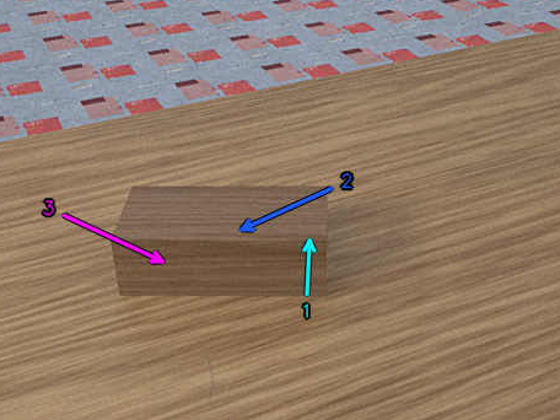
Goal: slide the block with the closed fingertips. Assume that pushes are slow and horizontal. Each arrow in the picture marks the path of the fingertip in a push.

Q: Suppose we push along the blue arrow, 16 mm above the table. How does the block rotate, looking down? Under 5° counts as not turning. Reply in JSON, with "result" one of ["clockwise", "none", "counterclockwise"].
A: {"result": "clockwise"}
